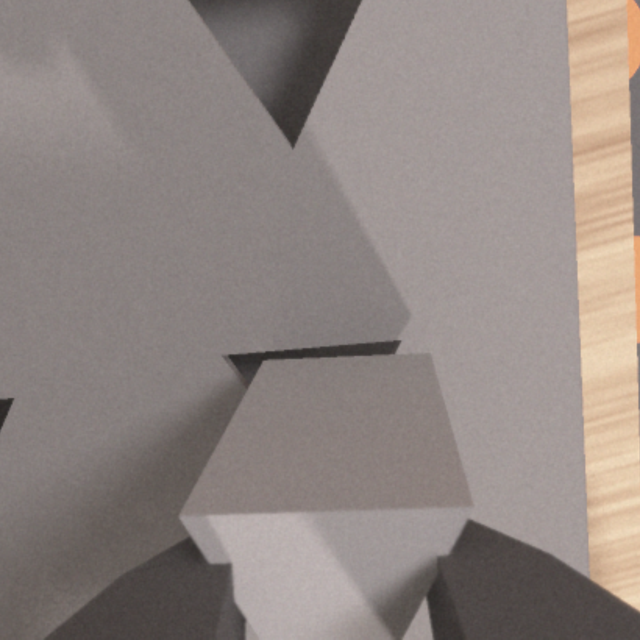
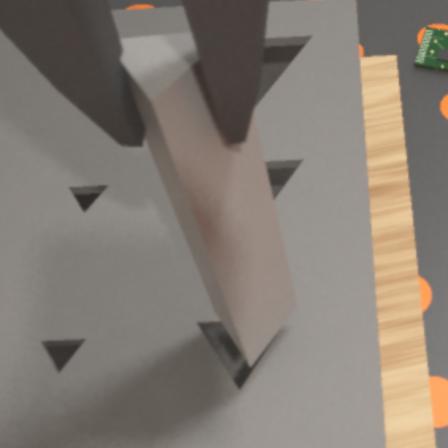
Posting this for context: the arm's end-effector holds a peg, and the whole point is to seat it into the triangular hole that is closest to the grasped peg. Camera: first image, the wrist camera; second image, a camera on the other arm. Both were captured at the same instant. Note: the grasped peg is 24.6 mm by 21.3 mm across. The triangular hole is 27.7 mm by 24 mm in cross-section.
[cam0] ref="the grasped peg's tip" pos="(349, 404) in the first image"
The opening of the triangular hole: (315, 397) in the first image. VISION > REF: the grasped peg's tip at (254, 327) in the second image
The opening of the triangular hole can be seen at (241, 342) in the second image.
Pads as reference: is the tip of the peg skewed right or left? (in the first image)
right
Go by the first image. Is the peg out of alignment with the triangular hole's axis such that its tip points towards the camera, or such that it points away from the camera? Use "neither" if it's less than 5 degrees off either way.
away
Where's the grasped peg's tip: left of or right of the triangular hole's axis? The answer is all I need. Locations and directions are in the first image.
right
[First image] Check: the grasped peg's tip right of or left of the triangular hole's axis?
right
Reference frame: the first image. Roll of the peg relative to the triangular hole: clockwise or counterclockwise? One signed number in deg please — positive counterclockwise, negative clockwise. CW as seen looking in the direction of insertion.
-2
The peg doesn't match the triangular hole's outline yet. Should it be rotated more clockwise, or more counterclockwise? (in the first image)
It should be rotated more counterclockwise.
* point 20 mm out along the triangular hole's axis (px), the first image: (317, 445)
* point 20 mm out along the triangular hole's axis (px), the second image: (227, 302)
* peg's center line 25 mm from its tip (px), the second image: (232, 262)
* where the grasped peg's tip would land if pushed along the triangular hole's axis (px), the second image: (257, 339)
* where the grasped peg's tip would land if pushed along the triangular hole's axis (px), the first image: (347, 389)
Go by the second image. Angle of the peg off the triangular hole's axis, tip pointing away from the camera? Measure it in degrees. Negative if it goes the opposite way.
-8
